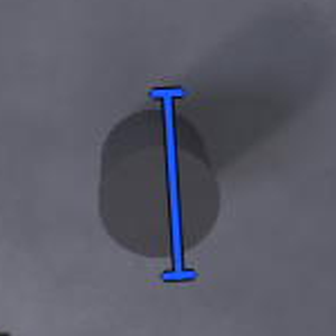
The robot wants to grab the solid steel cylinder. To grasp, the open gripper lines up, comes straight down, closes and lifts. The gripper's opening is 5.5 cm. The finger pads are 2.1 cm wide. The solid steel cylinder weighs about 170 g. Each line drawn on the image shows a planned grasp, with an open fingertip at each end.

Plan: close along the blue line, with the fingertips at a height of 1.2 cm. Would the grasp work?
Yes.
